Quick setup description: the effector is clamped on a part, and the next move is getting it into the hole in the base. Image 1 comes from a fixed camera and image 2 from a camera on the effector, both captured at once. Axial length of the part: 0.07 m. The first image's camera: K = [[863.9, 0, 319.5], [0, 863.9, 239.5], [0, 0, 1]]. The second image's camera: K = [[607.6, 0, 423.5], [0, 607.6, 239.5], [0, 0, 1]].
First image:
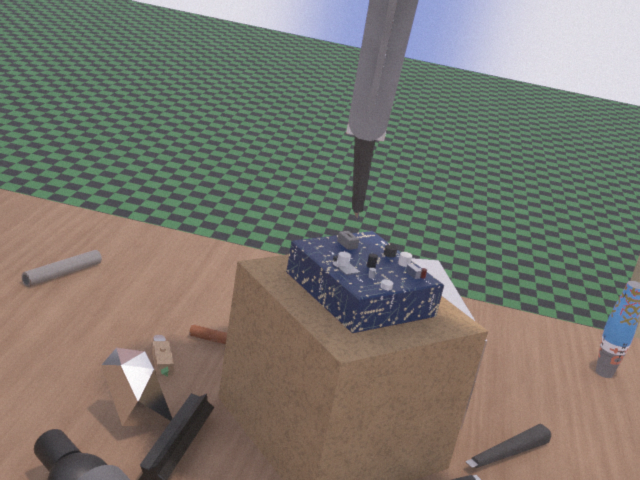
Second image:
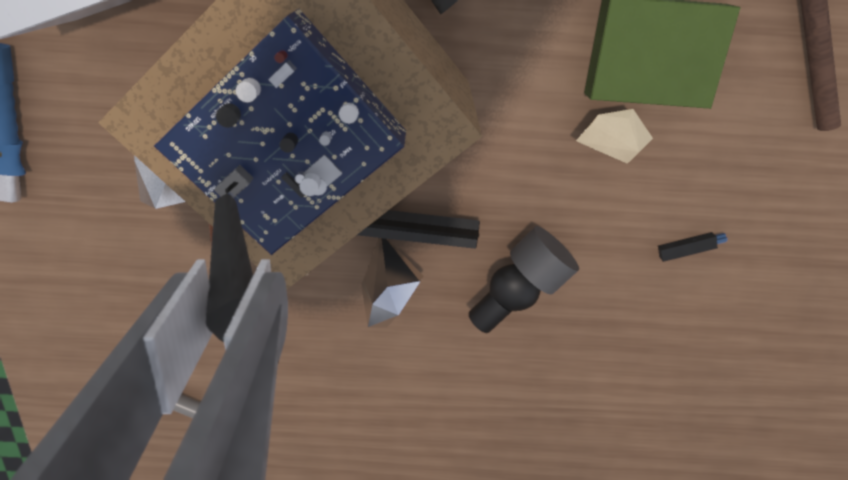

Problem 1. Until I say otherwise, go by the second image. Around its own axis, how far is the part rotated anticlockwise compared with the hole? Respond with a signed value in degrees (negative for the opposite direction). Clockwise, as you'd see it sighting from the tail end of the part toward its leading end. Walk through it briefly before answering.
Across its leading end, its midline runs from [218, 201] to [232, 192]
Matched to the hole, that would run from [219, 202] to [231, 190]
So it's rolled about 13° clockwise
Final answer: -13
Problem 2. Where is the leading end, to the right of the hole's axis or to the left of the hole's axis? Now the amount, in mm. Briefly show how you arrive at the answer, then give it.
Leading end at [225, 196], hole at [231, 187]
Gap along the axis ≈ 13.6 mm
Pushed straight in, it lands at [236, 181]
Its miss has a component of 6.6 px to the right
Scale that way ≈ 2.82 px/mm
Offset = 6.6 / 2.82 = 2.3 mm
Final answer: Right, 2.3 mm
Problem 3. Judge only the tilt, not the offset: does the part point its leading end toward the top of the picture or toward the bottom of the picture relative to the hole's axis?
Up
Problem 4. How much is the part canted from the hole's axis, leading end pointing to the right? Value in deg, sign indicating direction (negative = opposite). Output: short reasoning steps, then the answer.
Leading end at [225, 196]
50 mm back along its center line: [231, 277]
If it were straight, that would be at [167, 271]
The difference has a component of 59.1 px to the right
At about 3.8 px/mm, that's 59.1 / 3.8 = 15.6 mm
Its tail end leans asin(15.6 / 50) = 18° that way, so its leading end points to the left
Final answer: -18
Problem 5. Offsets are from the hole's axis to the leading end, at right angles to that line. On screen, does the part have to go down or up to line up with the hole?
Down
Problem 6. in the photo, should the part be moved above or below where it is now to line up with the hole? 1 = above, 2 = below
2
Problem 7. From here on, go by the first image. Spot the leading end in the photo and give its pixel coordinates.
[356, 215]
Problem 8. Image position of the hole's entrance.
[349, 235]
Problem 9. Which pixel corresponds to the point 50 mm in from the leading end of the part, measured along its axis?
[364, 143]
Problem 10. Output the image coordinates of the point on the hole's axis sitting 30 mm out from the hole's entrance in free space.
[358, 186]
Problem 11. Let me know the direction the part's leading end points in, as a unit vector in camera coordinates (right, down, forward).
[-0.05, 0.74, 0.68]
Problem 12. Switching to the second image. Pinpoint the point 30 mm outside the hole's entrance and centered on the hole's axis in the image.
[202, 223]
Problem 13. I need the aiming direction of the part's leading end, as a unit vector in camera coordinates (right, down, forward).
[-0.30, -0.49, 0.82]
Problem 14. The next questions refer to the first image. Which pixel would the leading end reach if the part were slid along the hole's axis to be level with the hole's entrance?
[352, 237]
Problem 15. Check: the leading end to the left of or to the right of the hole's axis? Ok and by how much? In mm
Right, 2.1 mm
